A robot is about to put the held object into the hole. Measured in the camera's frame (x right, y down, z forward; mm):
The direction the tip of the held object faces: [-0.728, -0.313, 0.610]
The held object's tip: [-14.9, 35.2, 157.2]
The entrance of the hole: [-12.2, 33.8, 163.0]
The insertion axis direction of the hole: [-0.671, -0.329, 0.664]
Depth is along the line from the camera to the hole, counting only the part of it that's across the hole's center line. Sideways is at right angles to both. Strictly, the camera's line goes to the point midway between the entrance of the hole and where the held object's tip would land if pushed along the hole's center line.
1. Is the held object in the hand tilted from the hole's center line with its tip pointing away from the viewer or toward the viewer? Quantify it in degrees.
toward, 3°

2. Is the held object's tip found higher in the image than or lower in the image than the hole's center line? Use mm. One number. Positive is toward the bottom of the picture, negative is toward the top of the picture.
3.9

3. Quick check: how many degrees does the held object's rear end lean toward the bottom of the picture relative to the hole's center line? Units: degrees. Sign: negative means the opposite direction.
-3

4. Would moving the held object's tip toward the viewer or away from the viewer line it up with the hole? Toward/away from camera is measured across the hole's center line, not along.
away
